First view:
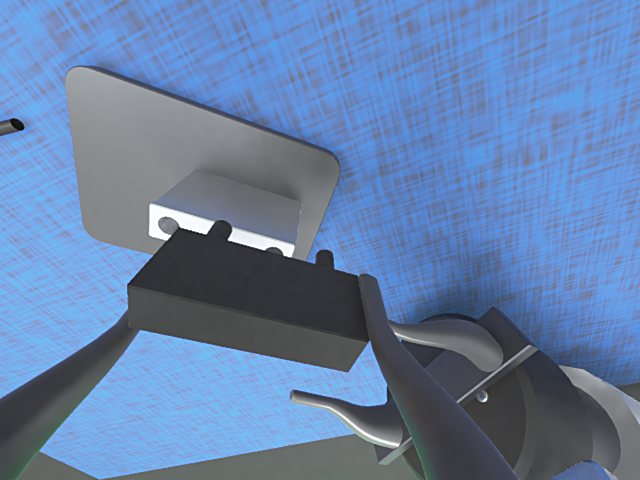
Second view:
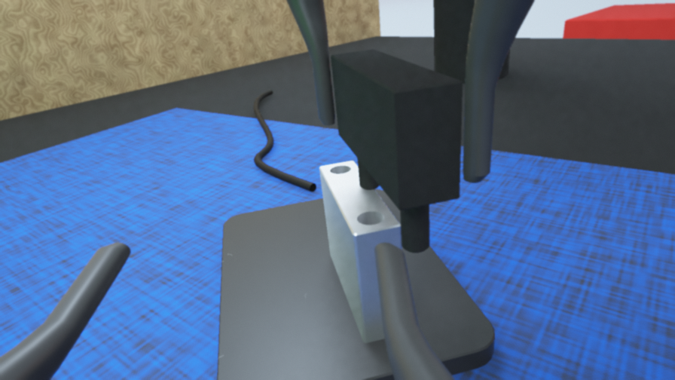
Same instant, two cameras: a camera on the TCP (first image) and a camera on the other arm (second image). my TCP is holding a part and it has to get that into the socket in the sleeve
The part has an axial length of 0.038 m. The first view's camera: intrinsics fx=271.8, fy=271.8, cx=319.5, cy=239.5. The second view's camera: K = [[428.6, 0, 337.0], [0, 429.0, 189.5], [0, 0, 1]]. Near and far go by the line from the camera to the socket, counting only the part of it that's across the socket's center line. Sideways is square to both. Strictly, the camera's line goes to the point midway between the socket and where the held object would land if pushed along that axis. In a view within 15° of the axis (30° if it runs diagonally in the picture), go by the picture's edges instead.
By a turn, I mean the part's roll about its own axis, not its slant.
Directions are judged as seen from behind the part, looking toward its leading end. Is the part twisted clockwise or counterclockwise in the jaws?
Clockwise

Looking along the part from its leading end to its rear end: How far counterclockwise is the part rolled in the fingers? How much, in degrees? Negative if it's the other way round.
19

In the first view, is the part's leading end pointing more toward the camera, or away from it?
Away
